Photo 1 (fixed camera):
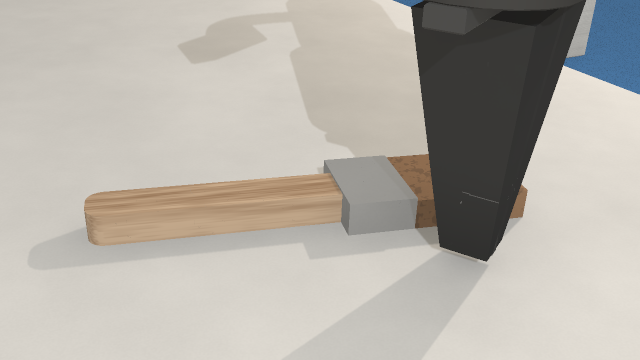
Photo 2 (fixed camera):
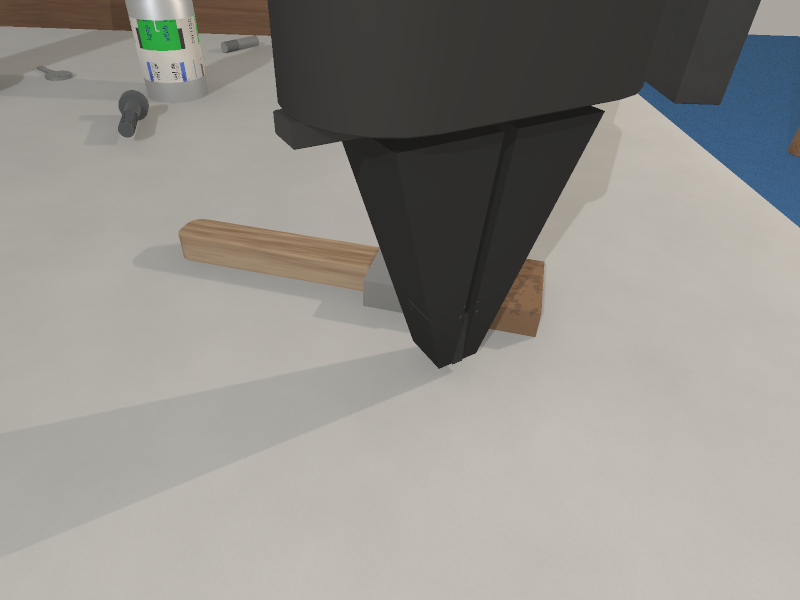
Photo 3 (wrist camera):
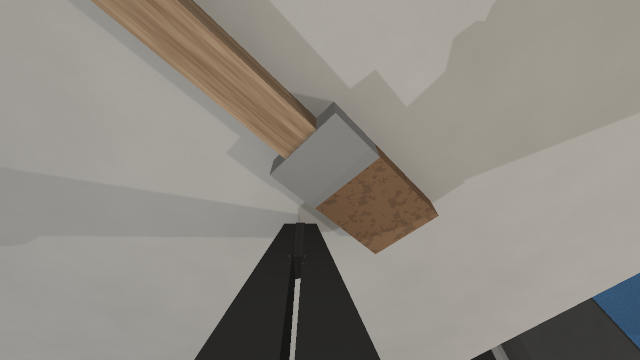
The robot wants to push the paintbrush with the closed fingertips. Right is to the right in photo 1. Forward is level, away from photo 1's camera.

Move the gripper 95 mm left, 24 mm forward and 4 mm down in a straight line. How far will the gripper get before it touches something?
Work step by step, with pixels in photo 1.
Path of the gripper's tip: (470, 246) to (207, 213)
Height above the table: 5 mm to 1 mm
After 18 mm, a finger hits the paintbrush at (410, 198).
Answer: About 18 mm
